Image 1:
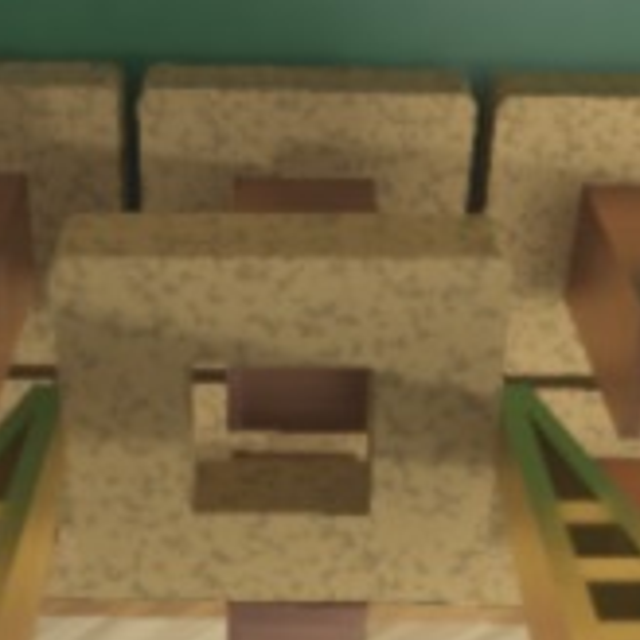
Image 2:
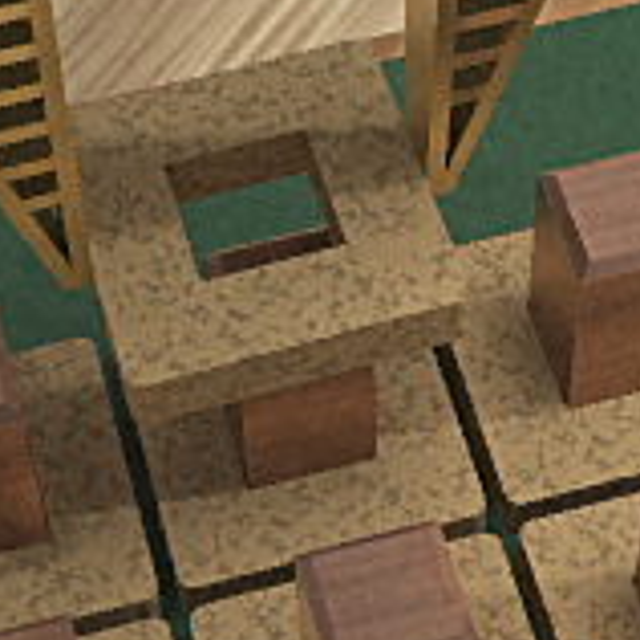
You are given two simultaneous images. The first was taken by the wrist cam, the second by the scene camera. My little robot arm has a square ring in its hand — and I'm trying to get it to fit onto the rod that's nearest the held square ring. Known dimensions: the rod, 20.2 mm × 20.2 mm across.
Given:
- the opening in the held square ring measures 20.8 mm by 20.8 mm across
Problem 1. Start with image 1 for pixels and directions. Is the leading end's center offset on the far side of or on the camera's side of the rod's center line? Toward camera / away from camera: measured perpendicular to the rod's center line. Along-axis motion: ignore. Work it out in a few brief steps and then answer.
Image 1: leading end at [281, 390], rod at [307, 379]
Image 2: leading end at [257, 245], rod at [287, 285]
Let g be the gap along the axis, d the offset away from image 1's camera, and s the offset to the right in image 1
s ≈ -3.2 mm
In image 1 it looks 1.2 mm out along the axis: 0.58 g + 0.81 d + 0.01 s = 1.2
In image 2 it looks 5.9 mm out along the axis: 0.56 g - 0.8 d + 0.21 s = 5.9
Solving: g = 6.9 mm, d = -3.4 mm
So: camera's side
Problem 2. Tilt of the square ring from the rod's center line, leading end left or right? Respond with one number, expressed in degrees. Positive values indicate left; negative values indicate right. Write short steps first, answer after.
Leading end at [281, 390]
10 mm back along its center line: [280, 443]
If it were straight, that would be at [281, 443]
The difference has a component of 0.6 px left
At about 8.99 px/mm, that's 0.6 / 8.99 = 0.1 mm
Its rear end leans asin(0.1 / 10) = 1° that way, so its leading end points right
So: -1
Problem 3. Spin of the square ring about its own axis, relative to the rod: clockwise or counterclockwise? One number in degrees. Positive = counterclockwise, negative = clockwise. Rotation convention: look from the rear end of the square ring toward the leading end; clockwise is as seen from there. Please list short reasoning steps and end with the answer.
Across its leading end, its midline runs from [79, 390] to [483, 391]
Matched to the rod, that would run from [78, 386] to [483, 395]
So it's rolled about 1° counterclockwise
So: 1
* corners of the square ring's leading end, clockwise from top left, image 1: [61, 212], [501, 213], [468, 543], [93, 541]
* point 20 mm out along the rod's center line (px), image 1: [310, 484]
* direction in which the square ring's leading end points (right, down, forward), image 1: [0.01, -0.48, 0.88]
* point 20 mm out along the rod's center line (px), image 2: [283, 203]
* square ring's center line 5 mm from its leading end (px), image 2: [255, 224]
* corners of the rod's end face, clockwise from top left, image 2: [219, 254], [327, 228], [357, 318], [247, 345]
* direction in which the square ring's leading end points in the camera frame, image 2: [0.02, 0.58, 0.82]
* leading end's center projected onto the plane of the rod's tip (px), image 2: [259, 273]
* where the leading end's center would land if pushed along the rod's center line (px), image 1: [281, 357]
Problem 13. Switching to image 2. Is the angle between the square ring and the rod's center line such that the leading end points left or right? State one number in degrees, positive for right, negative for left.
0
